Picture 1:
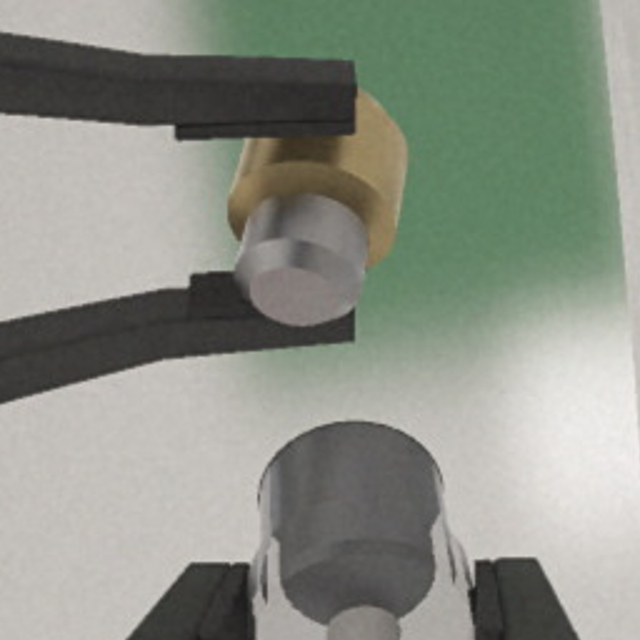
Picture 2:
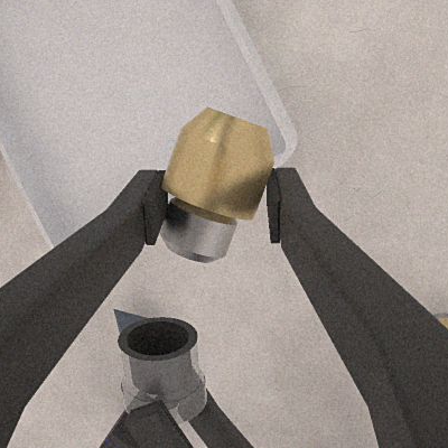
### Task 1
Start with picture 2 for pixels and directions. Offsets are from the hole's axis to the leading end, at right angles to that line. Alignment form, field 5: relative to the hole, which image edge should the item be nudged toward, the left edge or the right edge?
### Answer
Left edge

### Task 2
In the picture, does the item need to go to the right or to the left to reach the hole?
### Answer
It needs to go to the left.

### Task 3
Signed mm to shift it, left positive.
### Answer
10.5 mm

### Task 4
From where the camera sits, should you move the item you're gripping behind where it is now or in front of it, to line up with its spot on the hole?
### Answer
Behind

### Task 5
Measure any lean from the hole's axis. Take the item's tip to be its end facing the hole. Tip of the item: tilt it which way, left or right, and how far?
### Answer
22° to the right

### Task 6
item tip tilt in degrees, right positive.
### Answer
-22

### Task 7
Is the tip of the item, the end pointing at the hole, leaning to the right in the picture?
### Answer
No

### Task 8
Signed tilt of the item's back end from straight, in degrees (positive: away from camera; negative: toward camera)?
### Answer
+8°

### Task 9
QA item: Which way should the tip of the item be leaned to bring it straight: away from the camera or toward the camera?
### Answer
The tip should be leaned 8° away from the camera.

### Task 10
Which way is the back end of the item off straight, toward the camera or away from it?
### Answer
Away from the camera, by 8°.
